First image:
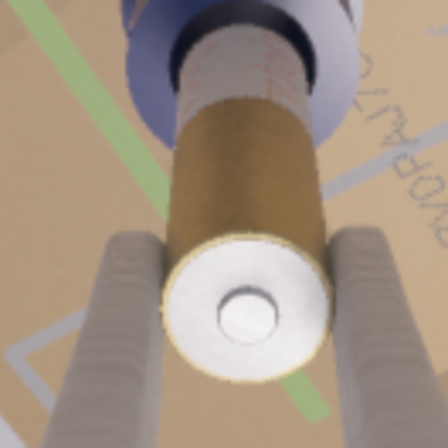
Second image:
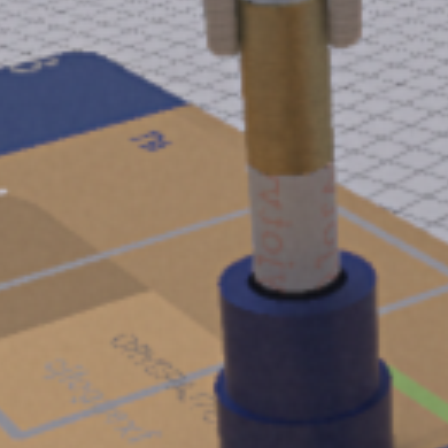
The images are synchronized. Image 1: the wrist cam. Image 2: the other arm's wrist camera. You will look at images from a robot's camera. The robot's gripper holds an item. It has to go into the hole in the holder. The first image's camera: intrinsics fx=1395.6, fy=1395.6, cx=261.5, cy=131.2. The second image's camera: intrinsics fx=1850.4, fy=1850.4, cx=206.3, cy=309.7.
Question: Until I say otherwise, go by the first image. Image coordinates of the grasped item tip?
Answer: (242, 83)

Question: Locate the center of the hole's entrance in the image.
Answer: (243, 68)

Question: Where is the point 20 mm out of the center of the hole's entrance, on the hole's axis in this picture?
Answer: (244, 148)

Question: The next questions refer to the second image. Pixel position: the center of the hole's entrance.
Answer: (297, 279)

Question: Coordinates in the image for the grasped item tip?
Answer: (296, 272)

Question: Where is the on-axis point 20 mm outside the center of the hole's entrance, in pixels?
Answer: (291, 168)

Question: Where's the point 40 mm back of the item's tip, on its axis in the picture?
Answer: (284, 49)

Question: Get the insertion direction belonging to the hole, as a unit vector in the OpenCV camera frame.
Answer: [0.07, 0.89, 0.45]

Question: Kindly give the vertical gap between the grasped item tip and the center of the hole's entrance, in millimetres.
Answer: 0.5 mm

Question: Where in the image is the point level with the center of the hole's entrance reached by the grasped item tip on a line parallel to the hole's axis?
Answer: (296, 274)

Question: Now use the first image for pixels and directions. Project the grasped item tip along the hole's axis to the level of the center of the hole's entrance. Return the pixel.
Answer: (242, 82)

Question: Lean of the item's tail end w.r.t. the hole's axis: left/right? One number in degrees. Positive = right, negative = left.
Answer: 0

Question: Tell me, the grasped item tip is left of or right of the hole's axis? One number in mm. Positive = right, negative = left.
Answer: 0.0

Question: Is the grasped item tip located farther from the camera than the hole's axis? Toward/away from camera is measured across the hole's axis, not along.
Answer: Yes

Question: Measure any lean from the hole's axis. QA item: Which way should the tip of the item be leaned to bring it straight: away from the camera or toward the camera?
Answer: The tip should be leaned 3° toward the camera.

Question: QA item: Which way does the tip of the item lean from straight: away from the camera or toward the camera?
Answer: The tip leans 3° away from the camera.

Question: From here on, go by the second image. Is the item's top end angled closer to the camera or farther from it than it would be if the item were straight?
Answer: It's angled closer to the camera.

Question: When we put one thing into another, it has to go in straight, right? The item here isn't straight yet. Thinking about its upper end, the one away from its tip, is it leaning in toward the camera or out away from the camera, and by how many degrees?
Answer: In toward the camera, 3 degrees.
